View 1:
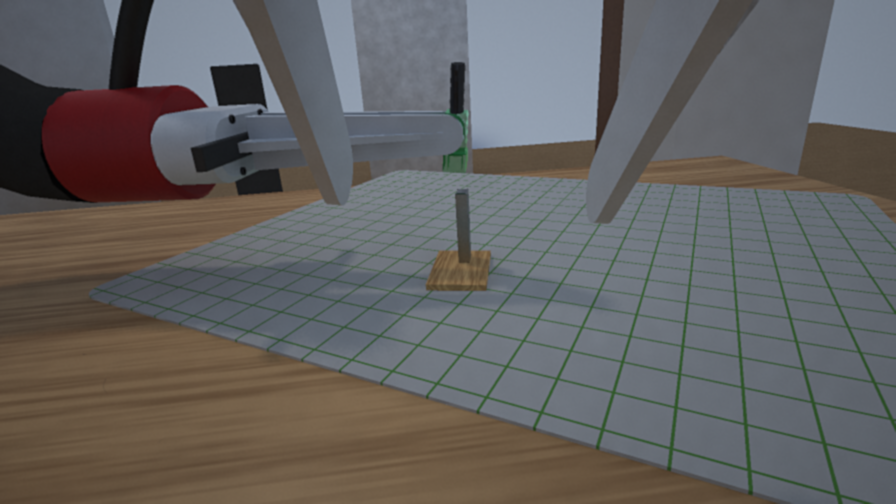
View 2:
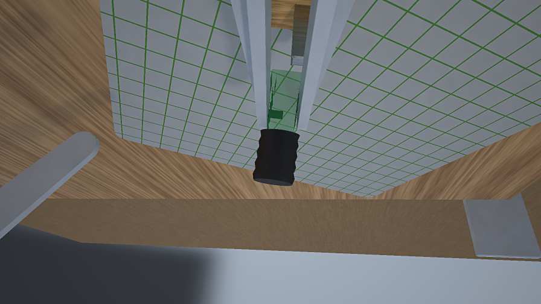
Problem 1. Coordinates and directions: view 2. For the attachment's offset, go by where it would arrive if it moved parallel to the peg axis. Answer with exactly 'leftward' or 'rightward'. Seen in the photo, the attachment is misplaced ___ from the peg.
leftward
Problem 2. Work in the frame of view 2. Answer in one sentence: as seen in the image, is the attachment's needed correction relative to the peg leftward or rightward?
Its needed correction is rightward.
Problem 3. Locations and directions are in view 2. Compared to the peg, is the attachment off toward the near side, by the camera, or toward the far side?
Toward the near side, 3.1 mm.
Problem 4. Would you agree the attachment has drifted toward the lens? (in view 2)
Yes
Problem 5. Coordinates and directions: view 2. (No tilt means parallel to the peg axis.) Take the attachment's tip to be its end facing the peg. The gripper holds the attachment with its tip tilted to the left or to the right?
The tip is tilted to the right.
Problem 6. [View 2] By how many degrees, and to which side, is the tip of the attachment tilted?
4° to the right
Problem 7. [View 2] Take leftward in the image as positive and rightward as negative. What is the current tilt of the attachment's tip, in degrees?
-4°
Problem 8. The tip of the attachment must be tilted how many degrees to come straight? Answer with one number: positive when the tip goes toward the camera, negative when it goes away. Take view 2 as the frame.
-5°
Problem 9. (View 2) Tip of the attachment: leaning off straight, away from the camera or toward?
Toward
